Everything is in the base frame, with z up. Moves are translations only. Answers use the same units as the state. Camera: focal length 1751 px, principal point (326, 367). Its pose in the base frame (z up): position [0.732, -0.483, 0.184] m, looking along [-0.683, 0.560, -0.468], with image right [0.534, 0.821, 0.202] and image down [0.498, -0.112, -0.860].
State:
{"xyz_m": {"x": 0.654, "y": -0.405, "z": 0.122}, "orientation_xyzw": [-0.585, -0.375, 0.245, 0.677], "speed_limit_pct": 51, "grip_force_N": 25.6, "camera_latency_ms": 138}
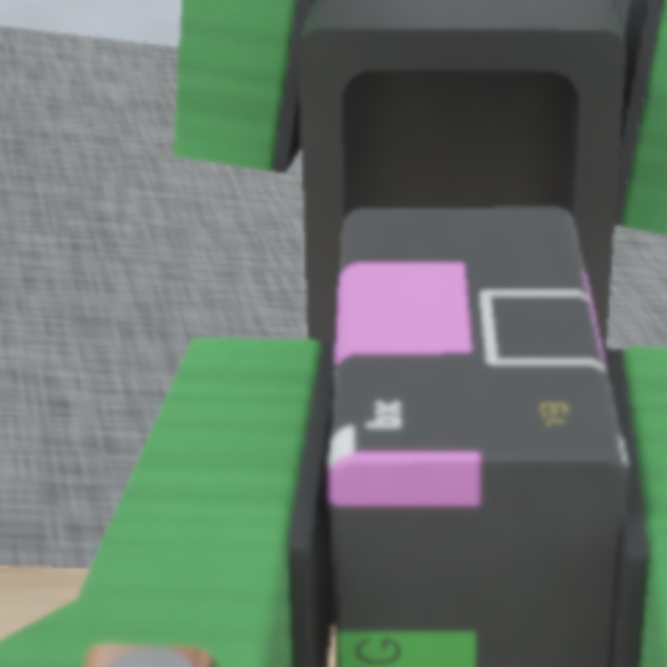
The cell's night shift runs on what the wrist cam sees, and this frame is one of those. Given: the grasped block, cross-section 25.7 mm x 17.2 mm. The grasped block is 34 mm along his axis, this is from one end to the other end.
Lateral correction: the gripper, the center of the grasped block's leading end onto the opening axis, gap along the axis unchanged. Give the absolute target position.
{"x": 0.654, "y": -0.406, "z": 0.124}

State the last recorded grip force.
25.6 N
